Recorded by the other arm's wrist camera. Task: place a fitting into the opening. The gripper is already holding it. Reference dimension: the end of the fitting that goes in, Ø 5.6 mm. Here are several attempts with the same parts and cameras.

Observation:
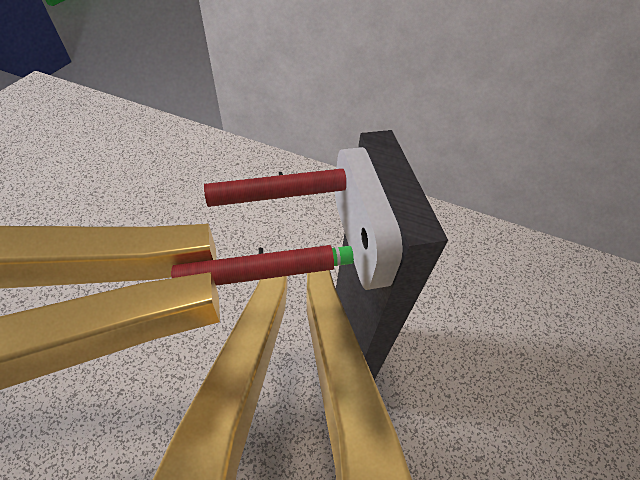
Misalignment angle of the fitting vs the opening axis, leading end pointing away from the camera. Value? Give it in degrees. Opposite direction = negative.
-3
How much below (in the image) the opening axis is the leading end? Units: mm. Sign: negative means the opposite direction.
4.3
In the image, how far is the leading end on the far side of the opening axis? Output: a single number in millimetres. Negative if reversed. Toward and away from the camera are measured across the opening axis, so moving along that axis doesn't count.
1.0
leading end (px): (351, 254)
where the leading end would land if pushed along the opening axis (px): (365, 252)
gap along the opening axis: 4.5 mm

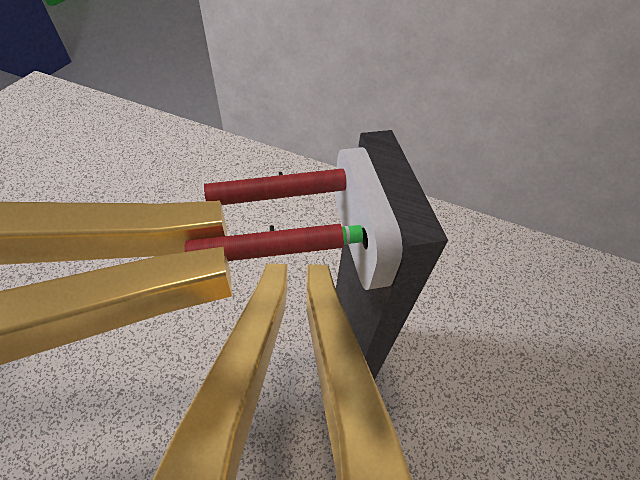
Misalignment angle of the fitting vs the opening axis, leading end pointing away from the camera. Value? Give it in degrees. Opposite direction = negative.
-4
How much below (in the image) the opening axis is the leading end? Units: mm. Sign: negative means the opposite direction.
-1.7
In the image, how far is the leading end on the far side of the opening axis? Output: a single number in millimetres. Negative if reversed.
1.8
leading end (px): (361, 233)
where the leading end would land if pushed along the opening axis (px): (362, 233)
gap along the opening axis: 0.4 mm

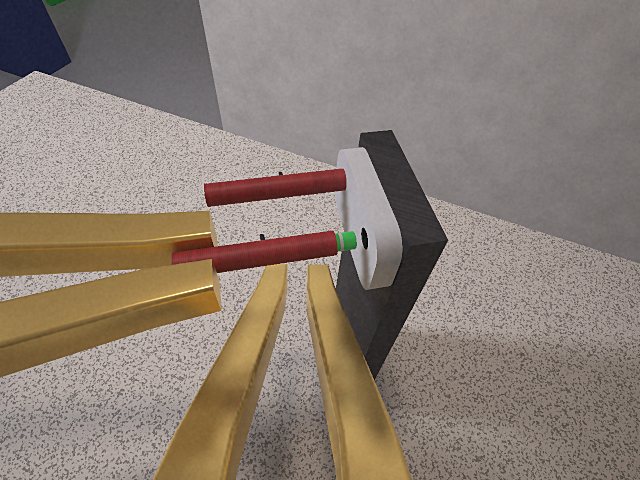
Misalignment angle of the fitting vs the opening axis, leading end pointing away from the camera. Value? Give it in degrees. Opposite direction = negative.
0
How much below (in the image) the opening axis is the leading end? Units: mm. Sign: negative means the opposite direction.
0.0
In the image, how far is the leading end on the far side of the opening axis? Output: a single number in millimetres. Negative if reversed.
0.0
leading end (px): (354, 240)
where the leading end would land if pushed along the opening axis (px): (364, 238)
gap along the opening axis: 3.3 mm

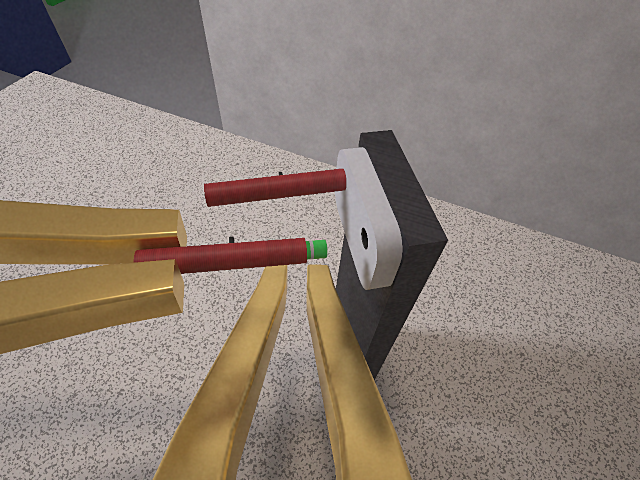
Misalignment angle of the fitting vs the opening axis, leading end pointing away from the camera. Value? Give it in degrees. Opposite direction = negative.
1
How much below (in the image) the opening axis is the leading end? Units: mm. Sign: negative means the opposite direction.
1.4
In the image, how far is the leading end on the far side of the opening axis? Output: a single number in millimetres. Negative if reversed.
-0.8
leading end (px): (325, 248)
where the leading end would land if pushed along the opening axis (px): (365, 242)
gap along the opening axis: 12.6 mm

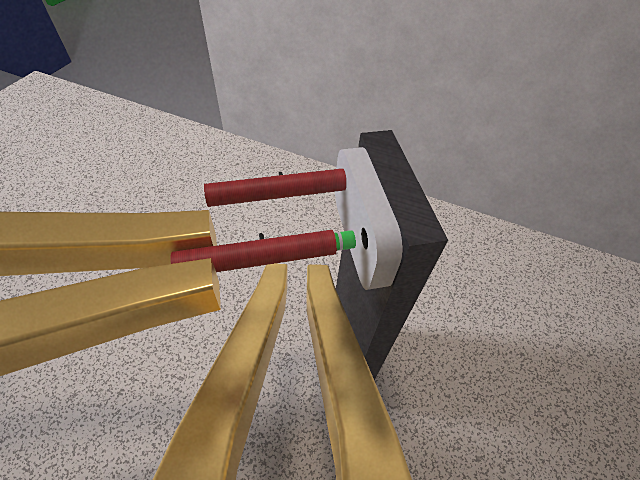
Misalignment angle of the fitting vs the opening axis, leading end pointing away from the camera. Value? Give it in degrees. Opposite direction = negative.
0
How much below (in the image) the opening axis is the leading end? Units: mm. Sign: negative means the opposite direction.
-0.3
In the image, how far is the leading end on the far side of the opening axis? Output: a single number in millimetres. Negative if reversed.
0.2
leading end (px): (353, 239)
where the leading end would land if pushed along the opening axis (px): (364, 237)
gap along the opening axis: 3.5 mm
